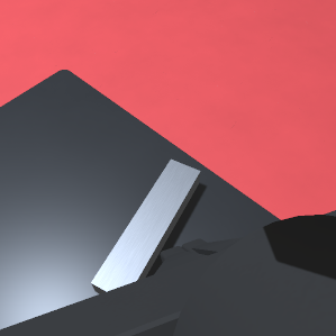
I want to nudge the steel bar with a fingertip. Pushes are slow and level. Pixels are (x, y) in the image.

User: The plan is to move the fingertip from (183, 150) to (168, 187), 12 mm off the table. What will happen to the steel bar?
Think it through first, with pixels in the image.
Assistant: In the image, it goes mostly down.
The center of mass is at (151, 227).
The push's line passes through the center of mass.
Pushing down, through the center of mass, slides it with almost no turn.
Answer: It slides along with almost no turn.
